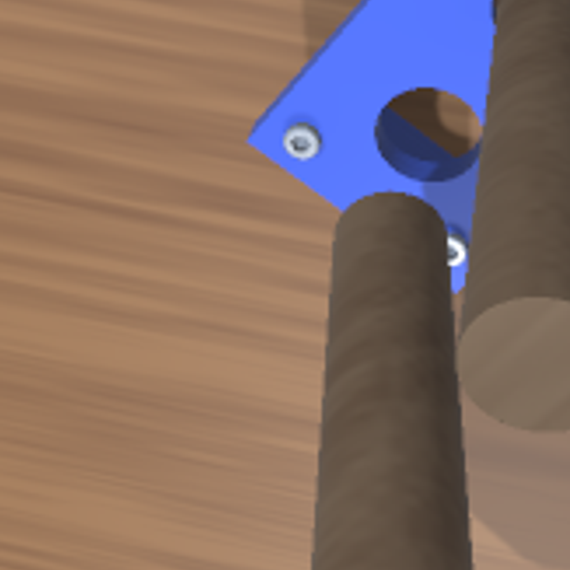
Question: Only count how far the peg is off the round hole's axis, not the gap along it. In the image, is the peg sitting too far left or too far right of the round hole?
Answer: Left
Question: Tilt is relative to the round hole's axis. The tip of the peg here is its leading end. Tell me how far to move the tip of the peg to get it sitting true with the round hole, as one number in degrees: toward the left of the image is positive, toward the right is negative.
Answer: -7.2°
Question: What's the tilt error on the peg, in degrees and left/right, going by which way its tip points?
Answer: 7.2° left
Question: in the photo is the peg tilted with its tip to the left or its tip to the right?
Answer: left
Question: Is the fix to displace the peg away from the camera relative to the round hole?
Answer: Yes
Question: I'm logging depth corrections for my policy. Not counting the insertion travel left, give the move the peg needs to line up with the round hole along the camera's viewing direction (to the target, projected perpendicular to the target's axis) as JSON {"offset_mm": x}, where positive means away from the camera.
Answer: {"offset_mm": 1}
